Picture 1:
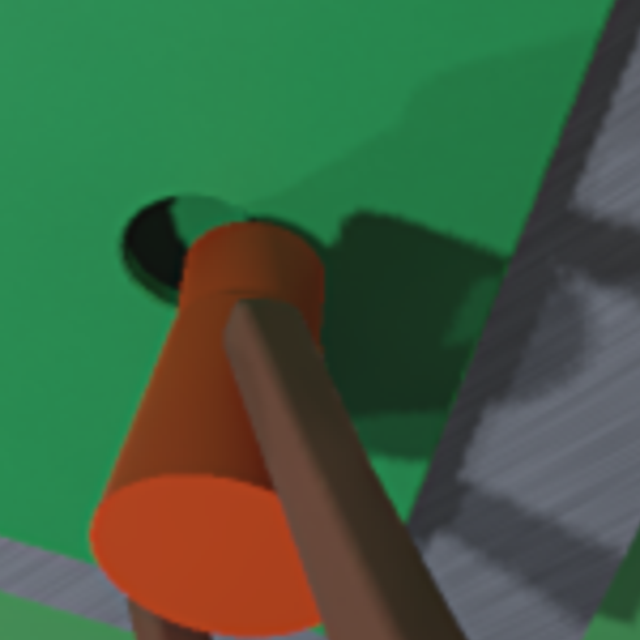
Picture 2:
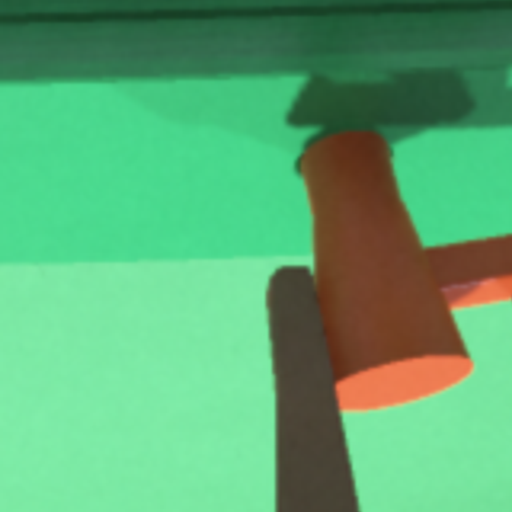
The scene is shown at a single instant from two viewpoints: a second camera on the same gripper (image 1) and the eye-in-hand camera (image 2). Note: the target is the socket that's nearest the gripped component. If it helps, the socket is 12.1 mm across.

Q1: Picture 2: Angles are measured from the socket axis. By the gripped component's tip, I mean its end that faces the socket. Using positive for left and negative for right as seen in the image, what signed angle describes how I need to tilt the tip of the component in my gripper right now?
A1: -6°

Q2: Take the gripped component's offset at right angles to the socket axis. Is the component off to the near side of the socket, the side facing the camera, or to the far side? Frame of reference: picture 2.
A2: near
